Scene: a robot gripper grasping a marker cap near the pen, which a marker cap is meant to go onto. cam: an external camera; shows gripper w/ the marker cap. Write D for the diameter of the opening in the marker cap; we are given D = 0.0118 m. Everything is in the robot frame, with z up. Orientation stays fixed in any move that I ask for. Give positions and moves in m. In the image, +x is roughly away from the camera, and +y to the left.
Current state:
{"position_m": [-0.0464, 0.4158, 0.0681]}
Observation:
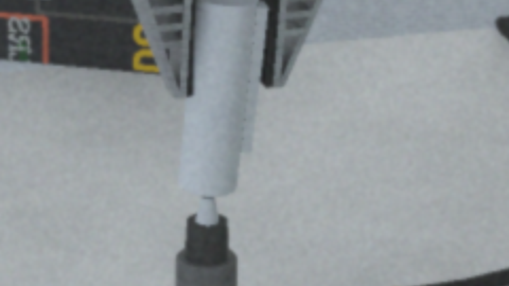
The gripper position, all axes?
[-0.0464, 0.4158, 0.0681]
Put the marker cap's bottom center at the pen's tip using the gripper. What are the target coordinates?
[-0.0462, 0.4156, 0.0654]
